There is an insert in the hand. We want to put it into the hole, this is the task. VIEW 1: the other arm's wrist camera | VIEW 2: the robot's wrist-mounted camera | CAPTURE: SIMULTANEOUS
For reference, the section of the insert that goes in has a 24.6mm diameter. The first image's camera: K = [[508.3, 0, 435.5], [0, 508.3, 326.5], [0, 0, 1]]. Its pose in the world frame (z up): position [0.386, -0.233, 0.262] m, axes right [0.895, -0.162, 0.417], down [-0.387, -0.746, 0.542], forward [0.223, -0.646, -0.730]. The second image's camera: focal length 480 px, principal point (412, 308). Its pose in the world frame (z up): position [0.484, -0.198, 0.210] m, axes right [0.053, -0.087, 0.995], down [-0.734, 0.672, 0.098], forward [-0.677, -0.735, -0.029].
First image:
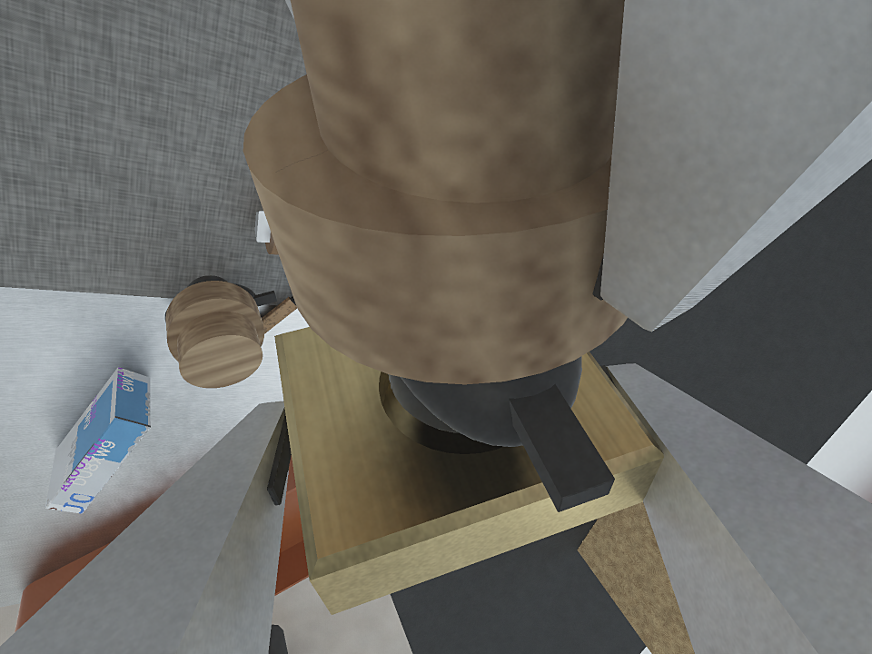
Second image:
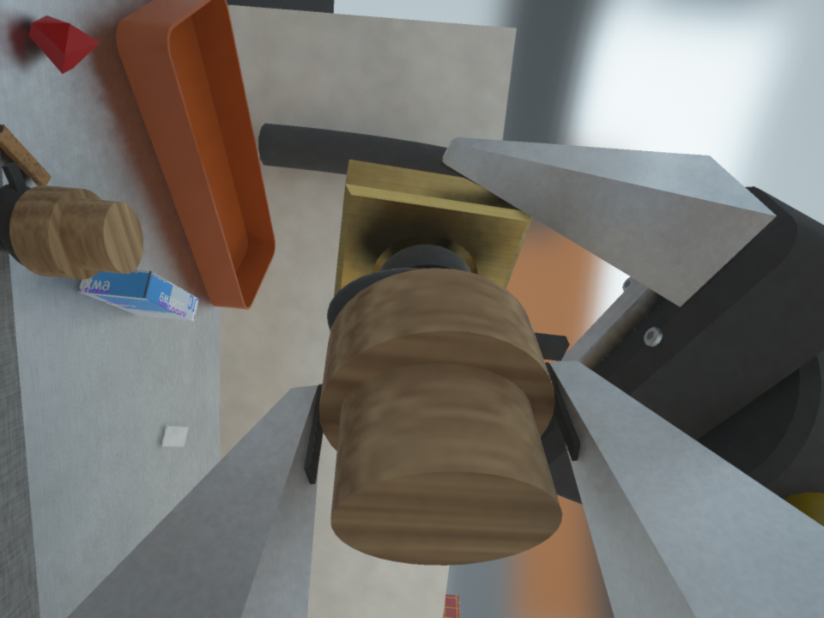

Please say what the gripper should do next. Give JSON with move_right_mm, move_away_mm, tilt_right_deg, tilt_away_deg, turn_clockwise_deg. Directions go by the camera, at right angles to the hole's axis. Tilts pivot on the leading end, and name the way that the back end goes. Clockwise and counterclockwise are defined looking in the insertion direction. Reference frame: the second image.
{"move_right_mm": 0.2, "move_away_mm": 0.5, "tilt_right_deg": 0, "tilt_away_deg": -1, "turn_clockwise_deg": 0}
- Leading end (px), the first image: (465, 370)
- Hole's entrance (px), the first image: (463, 378)
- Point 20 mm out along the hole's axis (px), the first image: (462, 284)
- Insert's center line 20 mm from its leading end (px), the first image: (463, 275)
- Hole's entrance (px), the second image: (424, 282)
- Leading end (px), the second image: (423, 284)
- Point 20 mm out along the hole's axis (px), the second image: (429, 334)
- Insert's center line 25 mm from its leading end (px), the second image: (430, 353)
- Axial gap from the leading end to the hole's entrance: 1.4 mm
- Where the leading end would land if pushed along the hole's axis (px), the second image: (423, 280)
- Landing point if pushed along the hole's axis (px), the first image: (465, 376)
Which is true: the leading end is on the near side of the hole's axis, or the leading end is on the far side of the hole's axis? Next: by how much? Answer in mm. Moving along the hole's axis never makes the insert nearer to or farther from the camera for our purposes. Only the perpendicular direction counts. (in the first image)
0.5 mm to the far side
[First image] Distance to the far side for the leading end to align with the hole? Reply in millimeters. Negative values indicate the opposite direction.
-0.5
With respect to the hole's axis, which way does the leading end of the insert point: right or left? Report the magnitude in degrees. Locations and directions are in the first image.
0.5 degrees right
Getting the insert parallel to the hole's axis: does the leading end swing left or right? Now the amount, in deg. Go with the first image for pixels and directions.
0.5 degrees left
